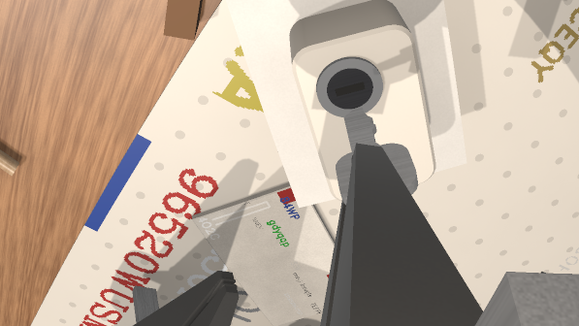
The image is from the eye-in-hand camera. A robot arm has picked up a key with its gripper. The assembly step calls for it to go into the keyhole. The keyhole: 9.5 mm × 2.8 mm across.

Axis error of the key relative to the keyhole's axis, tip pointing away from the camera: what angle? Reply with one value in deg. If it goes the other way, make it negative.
0.3
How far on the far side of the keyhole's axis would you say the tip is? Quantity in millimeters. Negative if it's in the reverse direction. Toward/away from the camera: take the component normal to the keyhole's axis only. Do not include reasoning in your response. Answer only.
-2
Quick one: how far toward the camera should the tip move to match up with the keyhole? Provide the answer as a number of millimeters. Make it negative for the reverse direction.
-2
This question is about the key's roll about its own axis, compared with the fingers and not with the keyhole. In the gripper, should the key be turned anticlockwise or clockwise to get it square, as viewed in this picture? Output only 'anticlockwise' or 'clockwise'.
clockwise
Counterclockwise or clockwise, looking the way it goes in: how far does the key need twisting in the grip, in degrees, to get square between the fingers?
clockwise, 22.0 degrees
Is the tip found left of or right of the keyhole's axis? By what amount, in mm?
Right, 1 mm
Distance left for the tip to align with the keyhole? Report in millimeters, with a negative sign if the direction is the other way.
1
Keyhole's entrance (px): [350, 89]
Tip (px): [358, 111]
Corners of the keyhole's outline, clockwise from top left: [334, 89], [363, 81], [365, 89], [336, 96]
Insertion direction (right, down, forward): [-0.12, -0.43, 0.90]
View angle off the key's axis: 32.1°
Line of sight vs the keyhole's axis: 29.9°
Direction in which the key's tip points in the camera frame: [-0.12, -0.42, 0.90]
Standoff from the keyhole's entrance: 17 mm
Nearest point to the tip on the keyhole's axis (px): [358, 117]
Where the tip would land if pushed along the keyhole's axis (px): [350, 83]
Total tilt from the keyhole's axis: 0.3°
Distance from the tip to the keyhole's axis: 2 mm
